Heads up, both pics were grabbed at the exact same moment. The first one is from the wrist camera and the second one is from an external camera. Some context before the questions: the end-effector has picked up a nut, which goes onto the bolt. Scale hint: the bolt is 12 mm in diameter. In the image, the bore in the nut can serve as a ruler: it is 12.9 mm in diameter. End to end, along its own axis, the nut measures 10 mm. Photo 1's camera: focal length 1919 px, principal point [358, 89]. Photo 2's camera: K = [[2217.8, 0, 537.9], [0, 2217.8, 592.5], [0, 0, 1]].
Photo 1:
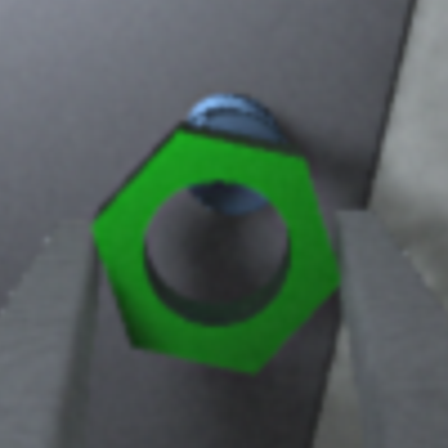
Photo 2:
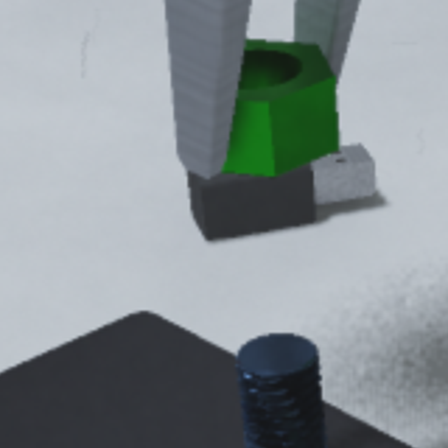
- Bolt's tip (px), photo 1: [234, 163]
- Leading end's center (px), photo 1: [216, 234]
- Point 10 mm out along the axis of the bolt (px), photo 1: [235, 175]
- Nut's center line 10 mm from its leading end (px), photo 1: [217, 253]
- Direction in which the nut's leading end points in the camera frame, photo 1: [-0.08, -0.09, 0.99]
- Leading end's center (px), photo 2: [259, 143]
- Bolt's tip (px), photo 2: [276, 351]
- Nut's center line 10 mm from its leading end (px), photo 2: [252, 70]
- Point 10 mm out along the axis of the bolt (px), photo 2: [270, 288]
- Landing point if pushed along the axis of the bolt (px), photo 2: [281, 362]
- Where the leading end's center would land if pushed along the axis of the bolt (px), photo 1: [215, 184]
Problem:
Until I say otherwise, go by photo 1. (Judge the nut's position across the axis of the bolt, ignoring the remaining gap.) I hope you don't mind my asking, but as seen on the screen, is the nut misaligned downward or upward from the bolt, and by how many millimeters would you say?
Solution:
Downward, 2 mm
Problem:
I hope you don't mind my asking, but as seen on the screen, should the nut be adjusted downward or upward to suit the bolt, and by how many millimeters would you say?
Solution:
Upward, 2 mm
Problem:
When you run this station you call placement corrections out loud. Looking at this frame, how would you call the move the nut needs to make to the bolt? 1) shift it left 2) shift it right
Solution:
2
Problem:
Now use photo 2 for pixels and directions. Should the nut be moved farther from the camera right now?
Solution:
Yes
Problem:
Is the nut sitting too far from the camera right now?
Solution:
No
